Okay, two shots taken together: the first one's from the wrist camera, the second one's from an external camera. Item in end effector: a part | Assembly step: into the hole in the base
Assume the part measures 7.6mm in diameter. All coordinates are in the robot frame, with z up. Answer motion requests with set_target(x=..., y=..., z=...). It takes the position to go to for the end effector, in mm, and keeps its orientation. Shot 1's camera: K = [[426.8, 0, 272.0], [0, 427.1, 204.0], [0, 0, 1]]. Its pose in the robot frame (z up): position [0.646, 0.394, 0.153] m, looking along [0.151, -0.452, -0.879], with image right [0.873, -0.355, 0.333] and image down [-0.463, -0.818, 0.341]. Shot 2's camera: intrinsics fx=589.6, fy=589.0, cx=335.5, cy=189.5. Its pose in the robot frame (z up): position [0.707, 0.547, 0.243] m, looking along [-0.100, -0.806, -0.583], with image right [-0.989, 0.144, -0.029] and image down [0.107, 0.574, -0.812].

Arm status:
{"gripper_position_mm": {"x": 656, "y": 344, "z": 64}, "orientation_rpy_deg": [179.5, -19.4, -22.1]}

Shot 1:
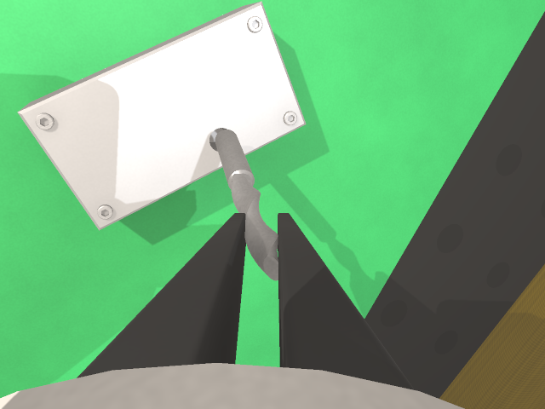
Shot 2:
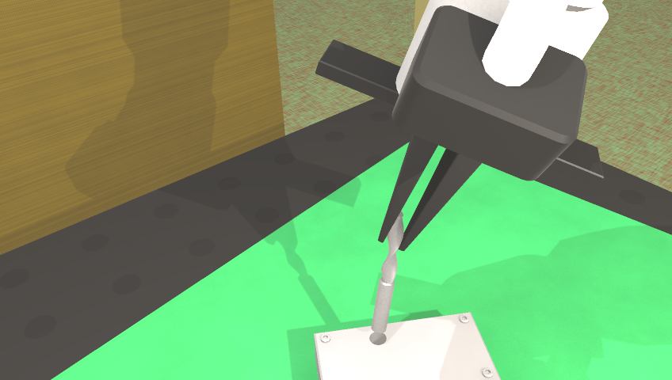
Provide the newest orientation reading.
[179.5, -19.4, -22.1]
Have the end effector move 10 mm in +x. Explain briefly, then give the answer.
Now at {"x": 656, "y": 344, "z": 64}
Move by {"x": 10, "y": 0, "z": 0}
x: 656 + 10 = 666
y: 344 + 0 = 344
z: 64 + 0 = 64
Answer: set_target(x=666, y=344, z=64)
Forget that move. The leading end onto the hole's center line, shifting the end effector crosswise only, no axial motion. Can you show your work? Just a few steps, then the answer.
Now at {"x": 656, "y": 344, "z": 64}
Move by {"x": 0, "y": -2, "z": 0}
x: 656 + 0 = 656
y: 344 - 2 = 342
z: 64 + 0 = 64
Answer: set_target(x=656, y=342, z=64)
